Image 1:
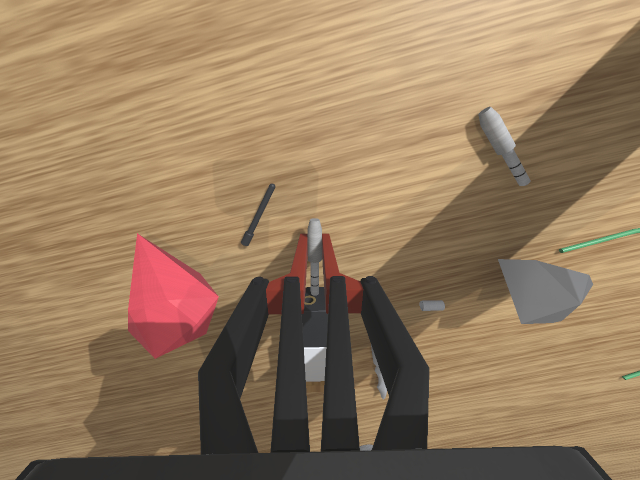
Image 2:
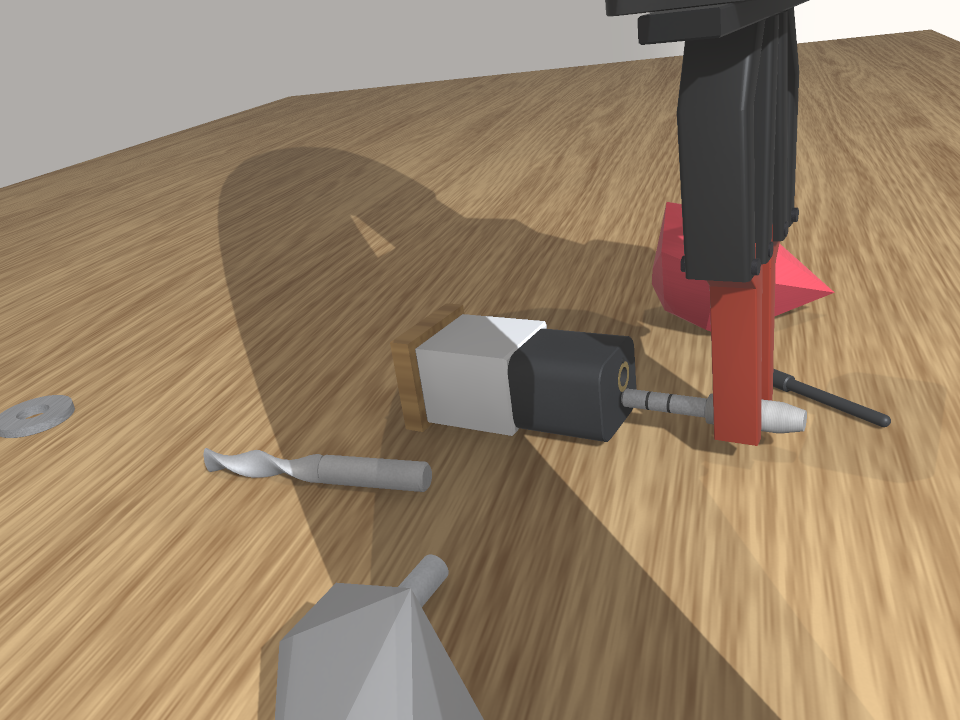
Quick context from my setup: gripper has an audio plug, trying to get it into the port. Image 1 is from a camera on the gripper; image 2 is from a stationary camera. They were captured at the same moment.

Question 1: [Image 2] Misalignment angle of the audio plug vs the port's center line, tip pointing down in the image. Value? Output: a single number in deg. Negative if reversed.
0
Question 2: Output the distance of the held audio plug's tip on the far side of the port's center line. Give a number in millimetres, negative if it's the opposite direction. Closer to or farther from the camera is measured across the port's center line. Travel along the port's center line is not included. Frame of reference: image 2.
-1.3
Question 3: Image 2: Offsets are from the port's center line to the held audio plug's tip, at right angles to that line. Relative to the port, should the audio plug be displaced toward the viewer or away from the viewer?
Away from the viewer
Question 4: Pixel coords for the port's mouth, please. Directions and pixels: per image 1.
(308, 300)
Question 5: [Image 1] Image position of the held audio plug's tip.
(314, 294)
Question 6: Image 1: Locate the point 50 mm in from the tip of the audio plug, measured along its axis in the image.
(314, 233)
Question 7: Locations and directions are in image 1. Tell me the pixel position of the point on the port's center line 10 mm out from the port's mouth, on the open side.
(308, 288)
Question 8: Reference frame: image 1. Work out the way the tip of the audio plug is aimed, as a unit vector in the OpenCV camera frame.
[-0.01, 0.92, 0.39]
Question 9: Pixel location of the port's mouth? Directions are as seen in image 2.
(623, 376)
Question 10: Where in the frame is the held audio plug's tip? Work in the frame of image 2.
(623, 397)
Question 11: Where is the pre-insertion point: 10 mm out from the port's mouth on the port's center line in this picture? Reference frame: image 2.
(651, 379)
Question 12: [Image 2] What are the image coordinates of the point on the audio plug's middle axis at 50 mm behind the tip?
(772, 416)
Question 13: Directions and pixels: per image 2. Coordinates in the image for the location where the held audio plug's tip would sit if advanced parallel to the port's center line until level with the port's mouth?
(619, 396)
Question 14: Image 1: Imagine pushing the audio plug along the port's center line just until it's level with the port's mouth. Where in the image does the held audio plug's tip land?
(314, 295)
